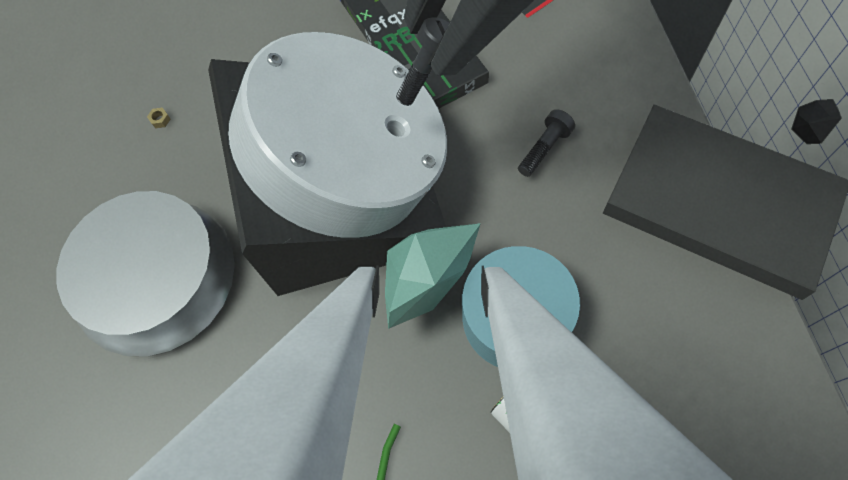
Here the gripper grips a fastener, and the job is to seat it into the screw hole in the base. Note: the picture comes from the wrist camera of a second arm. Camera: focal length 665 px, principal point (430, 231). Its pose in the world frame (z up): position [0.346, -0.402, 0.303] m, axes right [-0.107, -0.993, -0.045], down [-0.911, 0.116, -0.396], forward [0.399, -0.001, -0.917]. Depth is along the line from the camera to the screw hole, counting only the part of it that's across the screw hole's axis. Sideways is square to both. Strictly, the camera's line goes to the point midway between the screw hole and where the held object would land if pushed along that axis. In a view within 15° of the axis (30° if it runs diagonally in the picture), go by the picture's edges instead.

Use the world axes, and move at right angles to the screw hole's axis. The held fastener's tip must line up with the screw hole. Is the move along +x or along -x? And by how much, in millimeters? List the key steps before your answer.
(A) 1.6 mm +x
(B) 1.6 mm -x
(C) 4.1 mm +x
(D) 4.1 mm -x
Move right ≈ 3.8 mm, along [-0.53, -0.76, -0.37]
Move farther from the camera ≈ 4.3 mm, along [0.84, -0.43, -0.32]
x: 3.8 × -0.53 + 4.3 × 0.84 = 1.6 mm
Answer: A

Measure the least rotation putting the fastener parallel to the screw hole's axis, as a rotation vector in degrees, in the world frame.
[1, -4, -2]

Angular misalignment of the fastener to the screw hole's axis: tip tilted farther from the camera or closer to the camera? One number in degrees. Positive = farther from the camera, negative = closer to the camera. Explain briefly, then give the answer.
If it were straight, the fastener would be seen about 48° from end-on
It's seen about 51° from end-on
Its back end leans 51 - 48 = 3° farther from the camera, so its tip points closer to the camera
Answer: -3

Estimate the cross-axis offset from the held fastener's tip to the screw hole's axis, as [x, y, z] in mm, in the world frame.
[1.6, -4.7, -2.8]

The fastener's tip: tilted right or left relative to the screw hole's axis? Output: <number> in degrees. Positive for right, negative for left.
3

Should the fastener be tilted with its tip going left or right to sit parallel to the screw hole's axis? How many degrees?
3 degrees left

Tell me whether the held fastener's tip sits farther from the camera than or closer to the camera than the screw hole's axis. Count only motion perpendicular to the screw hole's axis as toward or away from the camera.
closer

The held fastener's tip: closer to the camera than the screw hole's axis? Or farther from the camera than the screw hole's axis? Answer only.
closer
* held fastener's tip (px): (404, 99)
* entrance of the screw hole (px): (397, 126)
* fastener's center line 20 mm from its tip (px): (423, 64)
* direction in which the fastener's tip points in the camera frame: [-0.41, 0.54, 0.74]
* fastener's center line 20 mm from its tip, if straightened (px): (425, 67)
